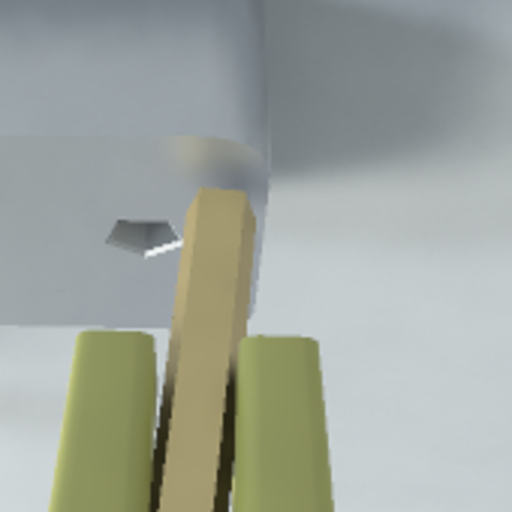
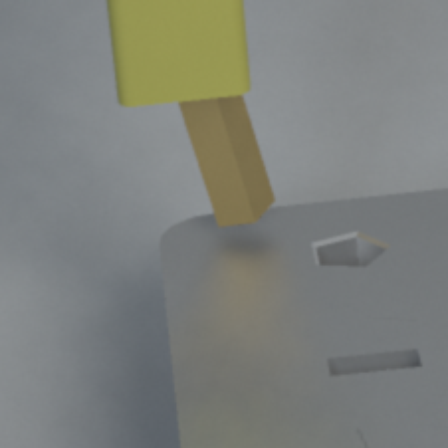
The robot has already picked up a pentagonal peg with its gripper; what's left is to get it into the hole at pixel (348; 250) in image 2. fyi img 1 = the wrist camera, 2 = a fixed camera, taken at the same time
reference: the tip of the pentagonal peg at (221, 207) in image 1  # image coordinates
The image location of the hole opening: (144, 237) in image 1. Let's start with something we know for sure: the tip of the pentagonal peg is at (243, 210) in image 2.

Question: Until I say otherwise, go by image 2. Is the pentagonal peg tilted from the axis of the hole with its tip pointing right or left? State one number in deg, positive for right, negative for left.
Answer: +11
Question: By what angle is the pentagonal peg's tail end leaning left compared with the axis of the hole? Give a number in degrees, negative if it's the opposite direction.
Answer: +11
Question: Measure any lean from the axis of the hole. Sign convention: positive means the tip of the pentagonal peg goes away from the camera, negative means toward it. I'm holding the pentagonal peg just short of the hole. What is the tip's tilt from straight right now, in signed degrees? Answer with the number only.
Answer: 5
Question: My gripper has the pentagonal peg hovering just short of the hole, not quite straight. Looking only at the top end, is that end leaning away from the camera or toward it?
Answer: Toward the camera.
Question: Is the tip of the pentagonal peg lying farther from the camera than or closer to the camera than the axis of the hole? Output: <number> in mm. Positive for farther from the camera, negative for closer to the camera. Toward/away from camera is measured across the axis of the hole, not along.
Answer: +7
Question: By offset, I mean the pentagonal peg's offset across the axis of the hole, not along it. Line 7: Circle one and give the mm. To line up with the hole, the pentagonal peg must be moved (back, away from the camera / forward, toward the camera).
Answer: Forward, toward the camera, 7 mm
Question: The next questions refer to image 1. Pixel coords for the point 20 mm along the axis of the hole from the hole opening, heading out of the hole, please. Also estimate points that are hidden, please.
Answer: (136, 414)
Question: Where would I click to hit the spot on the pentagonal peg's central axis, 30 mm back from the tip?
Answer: (190, 483)
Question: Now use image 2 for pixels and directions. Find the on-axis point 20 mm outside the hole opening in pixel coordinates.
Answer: (336, 74)
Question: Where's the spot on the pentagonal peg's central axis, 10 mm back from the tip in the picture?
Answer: (218, 132)
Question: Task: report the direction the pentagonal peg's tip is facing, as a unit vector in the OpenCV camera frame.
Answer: [0.29, 0.77, 0.56]
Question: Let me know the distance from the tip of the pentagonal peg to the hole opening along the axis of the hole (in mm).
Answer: 2 mm
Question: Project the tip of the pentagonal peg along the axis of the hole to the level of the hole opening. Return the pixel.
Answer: (245, 228)
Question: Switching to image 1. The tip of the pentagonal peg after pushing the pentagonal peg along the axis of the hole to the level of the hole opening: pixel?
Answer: (221, 189)
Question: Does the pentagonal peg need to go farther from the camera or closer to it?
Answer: Farther from the camera, by 11 mm.
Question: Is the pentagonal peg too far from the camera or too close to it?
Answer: Too close to the camera, by 11 mm.
